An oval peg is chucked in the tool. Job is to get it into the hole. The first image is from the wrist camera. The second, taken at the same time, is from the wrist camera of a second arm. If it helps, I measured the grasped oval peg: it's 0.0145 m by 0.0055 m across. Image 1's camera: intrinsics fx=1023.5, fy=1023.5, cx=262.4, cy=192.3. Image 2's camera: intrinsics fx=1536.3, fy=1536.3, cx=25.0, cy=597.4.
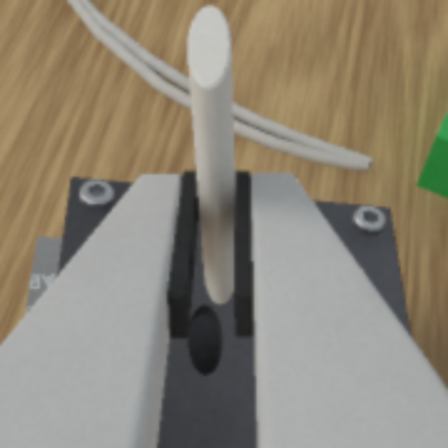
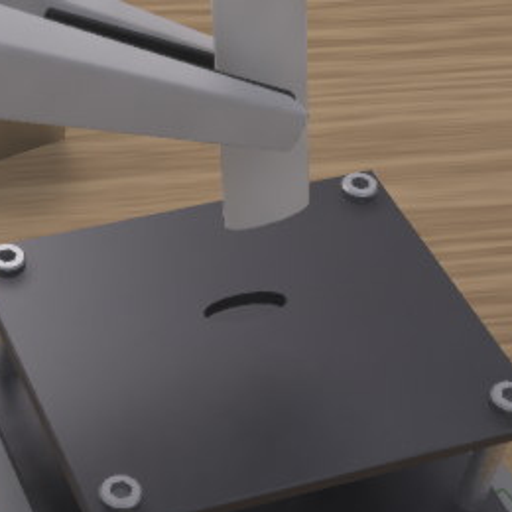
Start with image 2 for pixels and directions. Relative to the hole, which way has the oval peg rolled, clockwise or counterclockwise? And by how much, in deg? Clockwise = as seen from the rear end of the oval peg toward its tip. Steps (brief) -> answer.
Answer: Across its tip, its midline runs from x=226, y=228 to x=307, y=202
Matched to the hole, that would run from x=226, y=228 to x=307, y=202
So it's rolled about 0°
Final answer: 0 deg
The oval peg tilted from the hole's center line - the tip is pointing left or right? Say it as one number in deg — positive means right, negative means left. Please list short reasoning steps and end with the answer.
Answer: Tip at x=267, y=215
30 mm back along its center line: x=260, y=38
If it were straight, that would be at x=299, y=50
The difference has a component of 40.5 px left
At about 6.93 px/mm, that's 40.5 / 6.93 = 5.8 mm
Its rear end leans asin(5.8 / 30) = 11° that way, so its tip points right
Final answer: 11
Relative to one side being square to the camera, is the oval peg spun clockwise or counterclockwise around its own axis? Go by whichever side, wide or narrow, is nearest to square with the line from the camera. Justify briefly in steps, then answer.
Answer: Across its tip, its midline runs from x=226, y=228 to x=307, y=202
Square to the camera, that would run from x=222, y=218 to x=311, y=212
So it's rolled about 23° counterclockwise
Final answer: Counterclockwise
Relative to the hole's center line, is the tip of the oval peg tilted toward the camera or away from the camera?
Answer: Toward
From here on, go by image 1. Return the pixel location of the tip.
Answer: x=220, y=267
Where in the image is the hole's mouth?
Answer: x=205, y=339
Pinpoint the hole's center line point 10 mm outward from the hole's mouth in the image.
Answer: x=213, y=305
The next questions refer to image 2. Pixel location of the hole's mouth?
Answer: x=245, y=306
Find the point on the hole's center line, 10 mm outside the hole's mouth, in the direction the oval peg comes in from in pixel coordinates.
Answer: x=254, y=261
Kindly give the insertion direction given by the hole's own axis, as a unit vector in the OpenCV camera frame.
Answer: [-0.03, 0.59, 0.80]
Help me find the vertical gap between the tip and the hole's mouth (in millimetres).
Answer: 19.3
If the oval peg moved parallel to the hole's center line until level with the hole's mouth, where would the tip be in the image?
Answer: x=249, y=305
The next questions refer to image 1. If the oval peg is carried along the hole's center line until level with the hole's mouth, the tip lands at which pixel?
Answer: x=205, y=335
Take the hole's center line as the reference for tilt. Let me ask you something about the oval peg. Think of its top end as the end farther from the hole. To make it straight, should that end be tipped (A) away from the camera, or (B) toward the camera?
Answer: A
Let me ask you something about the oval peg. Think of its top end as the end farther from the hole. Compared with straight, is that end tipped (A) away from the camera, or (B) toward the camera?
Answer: B
